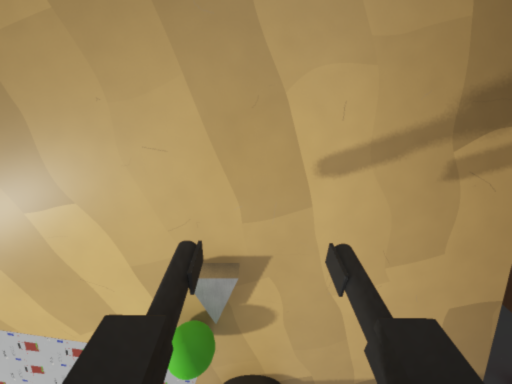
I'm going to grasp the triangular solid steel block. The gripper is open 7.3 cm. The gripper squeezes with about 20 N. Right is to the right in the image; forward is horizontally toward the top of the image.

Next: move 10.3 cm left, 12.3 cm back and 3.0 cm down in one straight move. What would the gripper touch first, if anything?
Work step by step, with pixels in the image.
Path of the gripper's tip: (265, 251) to (152, 331)
Height above the table: 5.2 cm to 2.2 cm
After 15.6 cm, a finger hits the ball at (195, 335).
Answer: The ball
